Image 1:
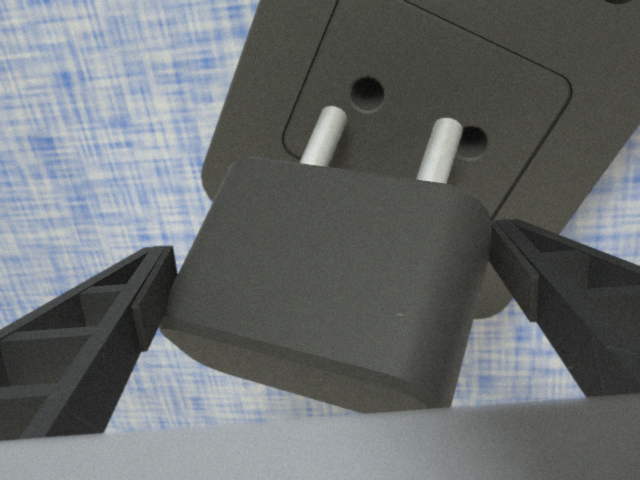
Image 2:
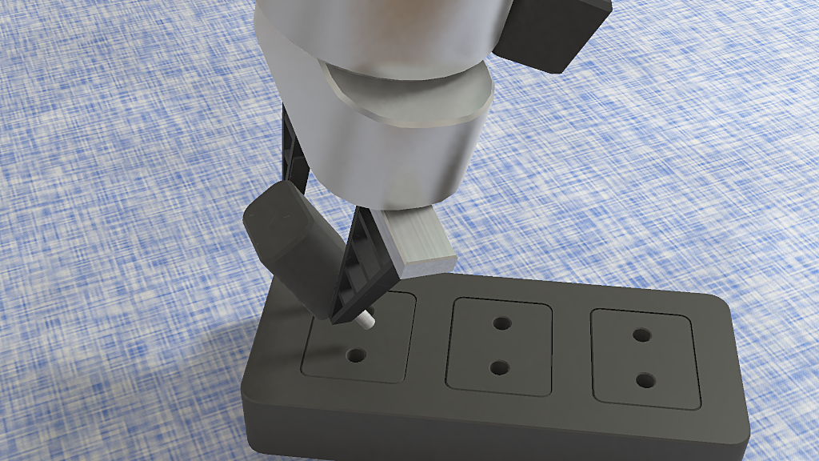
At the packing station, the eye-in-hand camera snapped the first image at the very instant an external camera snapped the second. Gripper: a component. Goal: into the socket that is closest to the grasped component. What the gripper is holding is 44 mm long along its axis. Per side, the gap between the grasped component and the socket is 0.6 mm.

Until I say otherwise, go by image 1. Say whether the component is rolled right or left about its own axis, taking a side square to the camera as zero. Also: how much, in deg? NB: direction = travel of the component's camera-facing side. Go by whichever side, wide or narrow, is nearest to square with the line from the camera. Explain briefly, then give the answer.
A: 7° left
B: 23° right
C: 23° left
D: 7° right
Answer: Across its tip, its midline runs from (324, 111) to (462, 126)
Square to the camera, that would run from (322, 93) to (459, 143)
So it's rolled about 23° left
Answer: C
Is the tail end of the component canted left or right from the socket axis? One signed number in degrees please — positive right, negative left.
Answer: -7
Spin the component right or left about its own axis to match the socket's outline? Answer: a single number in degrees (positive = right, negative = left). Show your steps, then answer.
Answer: Across its tip, its midline runs from (324, 111) to (462, 126)
Matched to the socket, that would run from (323, 88) to (456, 148)
So it's rolled about 29° left
Answer: 29
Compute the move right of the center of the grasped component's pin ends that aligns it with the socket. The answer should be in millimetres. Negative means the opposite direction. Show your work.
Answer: Tip at (390, 118), socket at (418, 118)
Gap along the axis ≈ 5.1 mm
Pushed straight in, it lands at (393, 108)
Its miss has a component of 27.3 px left
Scale that way ≈ 6.06 px/mm
Offset = 27.3 / 6.06 = 4.5 mm
Answer: 4.5
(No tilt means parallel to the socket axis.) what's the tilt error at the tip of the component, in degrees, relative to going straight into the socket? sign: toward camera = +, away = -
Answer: +34°
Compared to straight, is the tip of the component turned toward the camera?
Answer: Yes
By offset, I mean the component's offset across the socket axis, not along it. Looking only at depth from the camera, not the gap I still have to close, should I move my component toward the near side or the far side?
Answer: Toward the far side.
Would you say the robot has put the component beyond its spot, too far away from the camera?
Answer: No
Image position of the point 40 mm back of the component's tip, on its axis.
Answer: (304, 351)
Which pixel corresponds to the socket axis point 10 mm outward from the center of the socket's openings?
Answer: (416, 140)
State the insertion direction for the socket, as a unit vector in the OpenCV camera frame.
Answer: [0.17, -0.48, 0.86]
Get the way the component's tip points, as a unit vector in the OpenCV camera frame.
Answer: [0.33, -0.84, 0.42]
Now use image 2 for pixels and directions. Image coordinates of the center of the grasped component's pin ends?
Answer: (361, 310)
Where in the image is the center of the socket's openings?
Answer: (360, 332)
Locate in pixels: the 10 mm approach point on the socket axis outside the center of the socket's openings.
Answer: (359, 309)
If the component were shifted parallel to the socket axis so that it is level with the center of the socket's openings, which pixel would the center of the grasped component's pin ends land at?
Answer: (361, 322)
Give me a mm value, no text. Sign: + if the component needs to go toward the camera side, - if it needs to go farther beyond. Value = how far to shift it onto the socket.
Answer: 4.6
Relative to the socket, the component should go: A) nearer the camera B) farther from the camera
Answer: A
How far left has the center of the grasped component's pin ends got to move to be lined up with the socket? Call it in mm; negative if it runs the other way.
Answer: 0.5
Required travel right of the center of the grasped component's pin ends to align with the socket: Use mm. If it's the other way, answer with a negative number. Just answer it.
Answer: -0.5
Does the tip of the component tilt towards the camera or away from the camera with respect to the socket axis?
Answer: towards
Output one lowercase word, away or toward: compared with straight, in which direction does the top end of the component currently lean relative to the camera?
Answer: away
